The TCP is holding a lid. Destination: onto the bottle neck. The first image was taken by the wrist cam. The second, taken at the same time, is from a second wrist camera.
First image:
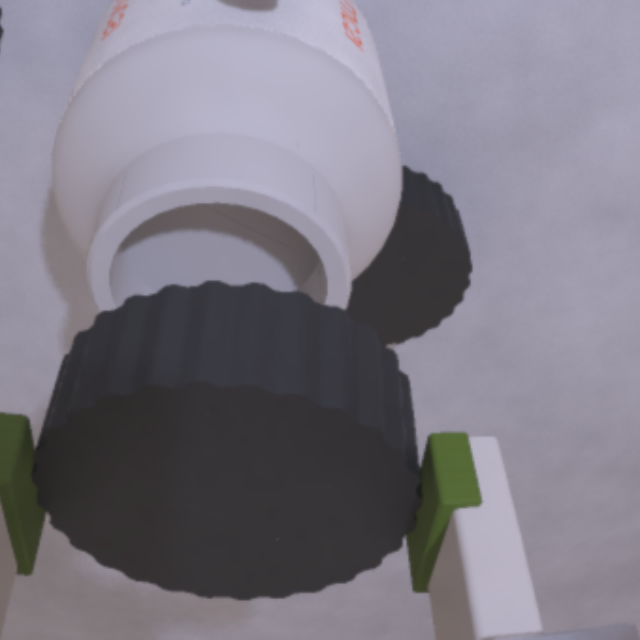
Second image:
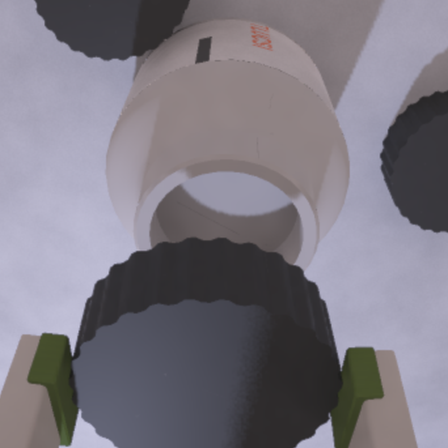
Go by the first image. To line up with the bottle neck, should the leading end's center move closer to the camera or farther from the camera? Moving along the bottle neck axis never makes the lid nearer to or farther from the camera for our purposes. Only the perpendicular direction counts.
Farther
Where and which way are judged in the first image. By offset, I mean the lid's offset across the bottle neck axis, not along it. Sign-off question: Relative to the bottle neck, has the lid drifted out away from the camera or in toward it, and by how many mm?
In toward the camera, 4 mm
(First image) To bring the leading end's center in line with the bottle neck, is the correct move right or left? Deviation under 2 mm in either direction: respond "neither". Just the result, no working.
Left
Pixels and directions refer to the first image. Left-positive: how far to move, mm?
4 mm
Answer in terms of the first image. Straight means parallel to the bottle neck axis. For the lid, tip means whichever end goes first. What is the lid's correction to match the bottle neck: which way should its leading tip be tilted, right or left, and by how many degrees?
Left, 2 degrees
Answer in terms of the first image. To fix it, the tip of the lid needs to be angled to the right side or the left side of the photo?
It needs to be angled to the left side.
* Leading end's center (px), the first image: [233, 411]
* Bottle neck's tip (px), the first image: [217, 289]
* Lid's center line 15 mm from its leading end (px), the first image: [227, 480]
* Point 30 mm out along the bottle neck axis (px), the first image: [209, 399]
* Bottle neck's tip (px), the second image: [226, 238]
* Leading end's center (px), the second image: [205, 334]
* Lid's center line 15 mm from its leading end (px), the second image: [205, 379]
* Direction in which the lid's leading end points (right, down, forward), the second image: [-0.02, -0.36, 0.93]
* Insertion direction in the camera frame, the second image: [0.02, -0.35, 0.94]
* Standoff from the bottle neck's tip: 36 mm
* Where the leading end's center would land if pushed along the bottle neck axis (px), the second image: [210, 249]
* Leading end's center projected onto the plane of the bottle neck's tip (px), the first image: [240, 274]
